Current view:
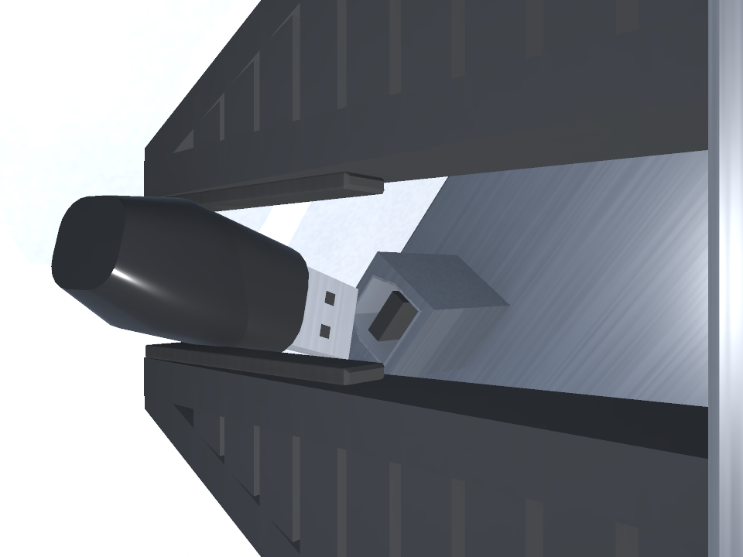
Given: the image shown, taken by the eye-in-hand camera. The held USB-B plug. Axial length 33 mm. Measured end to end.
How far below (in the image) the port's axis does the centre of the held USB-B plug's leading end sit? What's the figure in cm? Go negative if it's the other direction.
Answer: 0.0
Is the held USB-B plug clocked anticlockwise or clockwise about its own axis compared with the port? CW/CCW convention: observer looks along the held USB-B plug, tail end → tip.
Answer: Anticlockwise
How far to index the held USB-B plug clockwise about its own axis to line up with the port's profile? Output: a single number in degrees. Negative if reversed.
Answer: +39
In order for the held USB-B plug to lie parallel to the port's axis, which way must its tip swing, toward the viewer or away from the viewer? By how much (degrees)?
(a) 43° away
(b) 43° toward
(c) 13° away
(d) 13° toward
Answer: d
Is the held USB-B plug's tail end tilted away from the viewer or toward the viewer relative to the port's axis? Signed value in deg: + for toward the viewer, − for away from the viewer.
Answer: +13
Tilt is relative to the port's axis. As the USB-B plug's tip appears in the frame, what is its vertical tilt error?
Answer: Tip tilted down
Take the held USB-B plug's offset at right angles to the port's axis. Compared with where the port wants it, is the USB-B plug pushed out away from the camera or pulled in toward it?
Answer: Pushed out
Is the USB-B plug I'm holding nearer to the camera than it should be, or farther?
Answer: It's farther than it should be.
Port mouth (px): (381, 316)
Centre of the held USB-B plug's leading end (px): (327, 322)
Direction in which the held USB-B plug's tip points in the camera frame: [0.47, 0.23, 0.85]
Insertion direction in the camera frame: [0.66, 0.00, 0.75]
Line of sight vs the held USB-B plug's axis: 34°
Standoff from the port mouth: 0.8 cm
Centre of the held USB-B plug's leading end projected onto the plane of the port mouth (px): (375, 319)
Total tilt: 18°
